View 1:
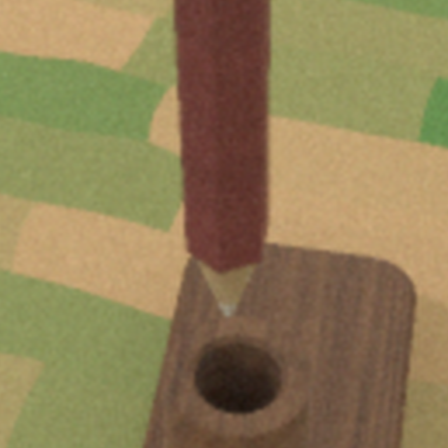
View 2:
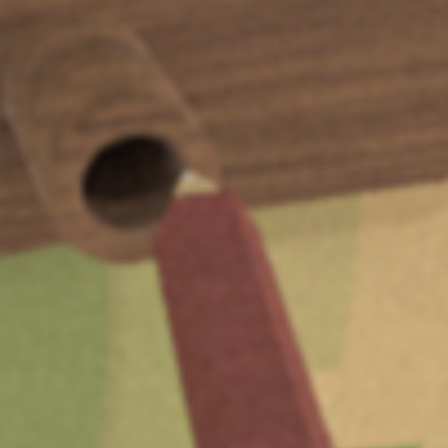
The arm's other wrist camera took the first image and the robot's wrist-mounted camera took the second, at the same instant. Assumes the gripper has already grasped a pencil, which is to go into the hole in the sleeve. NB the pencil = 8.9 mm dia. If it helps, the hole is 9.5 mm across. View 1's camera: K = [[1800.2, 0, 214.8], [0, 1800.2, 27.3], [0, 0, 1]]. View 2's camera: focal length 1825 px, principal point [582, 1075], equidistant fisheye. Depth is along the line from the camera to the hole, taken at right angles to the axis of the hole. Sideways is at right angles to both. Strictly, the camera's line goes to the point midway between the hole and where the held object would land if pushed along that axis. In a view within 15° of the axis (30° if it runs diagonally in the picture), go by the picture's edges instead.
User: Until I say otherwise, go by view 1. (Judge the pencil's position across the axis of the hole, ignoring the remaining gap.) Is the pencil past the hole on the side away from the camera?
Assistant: Yes
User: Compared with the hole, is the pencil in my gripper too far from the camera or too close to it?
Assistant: It's too far from the camera.
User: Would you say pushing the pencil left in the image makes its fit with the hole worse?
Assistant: Yes
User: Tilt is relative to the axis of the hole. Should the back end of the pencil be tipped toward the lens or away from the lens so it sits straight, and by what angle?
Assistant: Away from the lens, 7°
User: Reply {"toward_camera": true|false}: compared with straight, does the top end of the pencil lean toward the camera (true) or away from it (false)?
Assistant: {"toward_camera": true}
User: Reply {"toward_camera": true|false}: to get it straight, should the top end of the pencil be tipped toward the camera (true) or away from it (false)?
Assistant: {"toward_camera": false}
